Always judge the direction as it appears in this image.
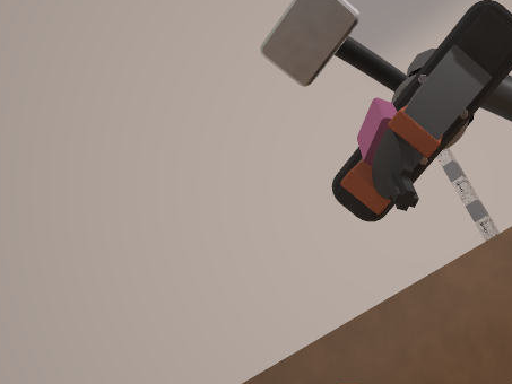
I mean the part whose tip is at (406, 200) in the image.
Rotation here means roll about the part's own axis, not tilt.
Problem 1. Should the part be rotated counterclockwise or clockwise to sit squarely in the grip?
Clockwise
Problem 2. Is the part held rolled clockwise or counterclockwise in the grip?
Counterclockwise
